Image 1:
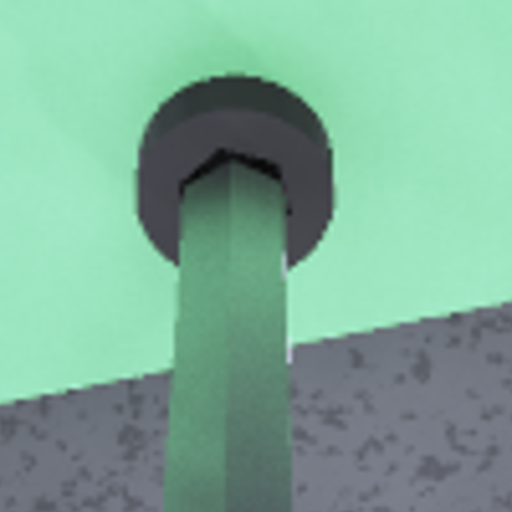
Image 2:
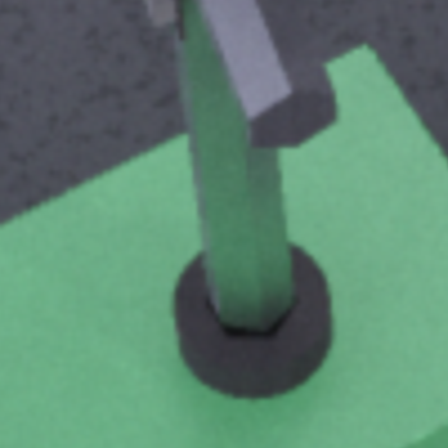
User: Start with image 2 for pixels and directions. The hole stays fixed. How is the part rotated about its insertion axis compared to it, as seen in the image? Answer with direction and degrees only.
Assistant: clockwise 11 degrees
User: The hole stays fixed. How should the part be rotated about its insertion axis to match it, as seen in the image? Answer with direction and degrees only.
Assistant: counterclockwise 11 degrees
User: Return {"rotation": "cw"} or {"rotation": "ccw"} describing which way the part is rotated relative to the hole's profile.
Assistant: {"rotation": "cw"}
